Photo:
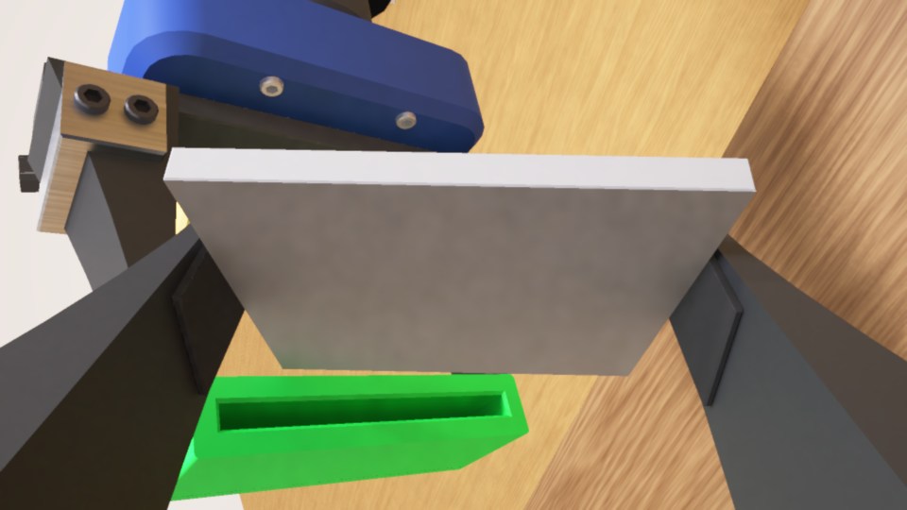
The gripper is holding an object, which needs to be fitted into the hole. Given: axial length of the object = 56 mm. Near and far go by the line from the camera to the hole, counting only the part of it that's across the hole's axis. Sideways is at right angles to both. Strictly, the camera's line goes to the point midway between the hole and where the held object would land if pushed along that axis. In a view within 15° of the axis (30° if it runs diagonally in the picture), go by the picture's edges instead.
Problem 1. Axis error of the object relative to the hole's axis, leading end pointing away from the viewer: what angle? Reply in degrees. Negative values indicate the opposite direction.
+29
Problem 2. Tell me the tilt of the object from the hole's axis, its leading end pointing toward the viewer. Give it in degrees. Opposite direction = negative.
-29
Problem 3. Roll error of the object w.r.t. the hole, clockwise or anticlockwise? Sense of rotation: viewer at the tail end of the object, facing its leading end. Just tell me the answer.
clockwise
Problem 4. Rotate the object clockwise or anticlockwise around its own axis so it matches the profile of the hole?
anticlockwise
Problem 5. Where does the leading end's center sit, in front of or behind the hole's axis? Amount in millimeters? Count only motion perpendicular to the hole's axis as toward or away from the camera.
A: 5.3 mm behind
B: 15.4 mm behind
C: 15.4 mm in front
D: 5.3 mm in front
A
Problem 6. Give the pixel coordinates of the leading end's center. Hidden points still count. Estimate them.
[455, 361]
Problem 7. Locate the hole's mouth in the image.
[383, 408]
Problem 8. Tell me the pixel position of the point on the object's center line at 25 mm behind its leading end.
[456, 299]
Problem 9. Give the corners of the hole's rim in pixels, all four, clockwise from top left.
[219, 401], [503, 393], [508, 414], [221, 429]
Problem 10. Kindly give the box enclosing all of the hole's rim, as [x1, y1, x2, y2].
[219, 393, 508, 429]
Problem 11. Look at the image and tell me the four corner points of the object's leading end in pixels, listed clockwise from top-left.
[286, 347], [625, 354], [628, 376], [282, 369]
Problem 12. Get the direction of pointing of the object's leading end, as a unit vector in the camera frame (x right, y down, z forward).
[0.00, 0.50, 0.87]
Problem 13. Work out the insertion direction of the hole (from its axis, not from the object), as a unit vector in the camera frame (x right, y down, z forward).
[-0.54, 0.51, 0.67]
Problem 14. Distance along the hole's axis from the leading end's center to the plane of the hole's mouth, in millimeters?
18.1 mm
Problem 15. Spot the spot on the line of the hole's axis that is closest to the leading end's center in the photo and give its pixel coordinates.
[433, 371]
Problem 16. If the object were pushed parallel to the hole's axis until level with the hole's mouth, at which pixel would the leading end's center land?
[404, 399]
